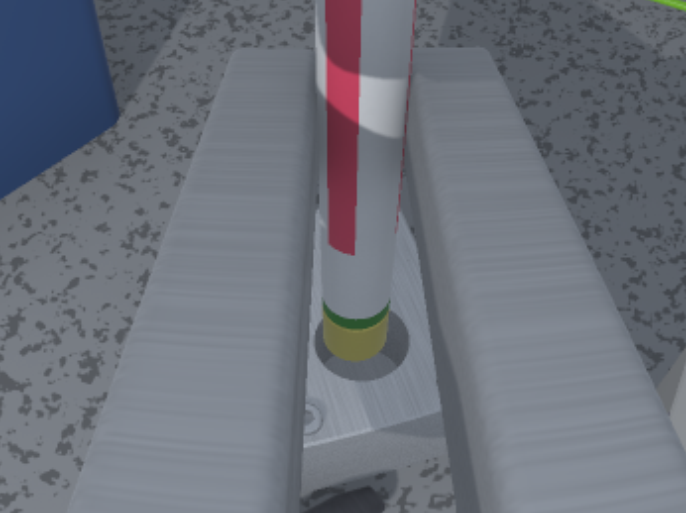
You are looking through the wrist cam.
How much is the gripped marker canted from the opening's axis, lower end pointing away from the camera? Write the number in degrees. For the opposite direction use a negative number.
0
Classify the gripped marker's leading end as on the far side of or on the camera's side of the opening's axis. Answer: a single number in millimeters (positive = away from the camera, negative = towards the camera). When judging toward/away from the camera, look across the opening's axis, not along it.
-4.7
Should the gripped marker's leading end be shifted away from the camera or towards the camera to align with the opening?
Away
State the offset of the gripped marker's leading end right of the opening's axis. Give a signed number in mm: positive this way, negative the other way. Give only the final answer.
-1.4
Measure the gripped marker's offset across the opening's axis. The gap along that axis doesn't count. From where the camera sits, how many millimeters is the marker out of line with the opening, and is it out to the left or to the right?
1.4 mm, to the left
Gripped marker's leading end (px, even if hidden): [354, 336]
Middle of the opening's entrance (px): [361, 340]
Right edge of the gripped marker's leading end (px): [381, 337]
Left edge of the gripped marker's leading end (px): [328, 335]
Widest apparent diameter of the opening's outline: 95 px
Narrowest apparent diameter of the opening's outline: 79 px
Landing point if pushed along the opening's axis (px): [354, 359]
